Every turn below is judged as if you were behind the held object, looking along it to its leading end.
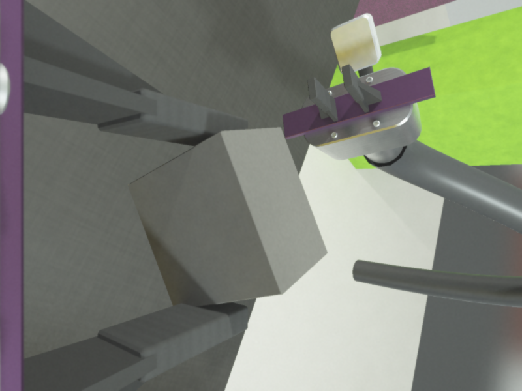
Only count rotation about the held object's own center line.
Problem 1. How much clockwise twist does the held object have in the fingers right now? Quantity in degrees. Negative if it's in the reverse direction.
-17
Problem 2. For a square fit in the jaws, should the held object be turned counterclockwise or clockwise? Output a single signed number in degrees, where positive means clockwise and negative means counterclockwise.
17
